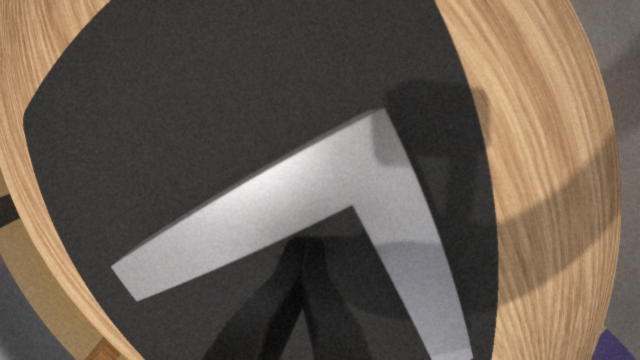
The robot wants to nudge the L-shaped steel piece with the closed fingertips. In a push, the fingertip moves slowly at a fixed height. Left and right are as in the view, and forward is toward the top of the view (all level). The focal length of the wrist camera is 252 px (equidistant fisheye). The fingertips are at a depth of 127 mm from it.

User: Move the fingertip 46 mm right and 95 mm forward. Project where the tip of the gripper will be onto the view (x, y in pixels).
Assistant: (404, 67)

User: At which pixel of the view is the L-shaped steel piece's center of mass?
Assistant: (328, 260)

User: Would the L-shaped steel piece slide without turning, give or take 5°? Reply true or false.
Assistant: false
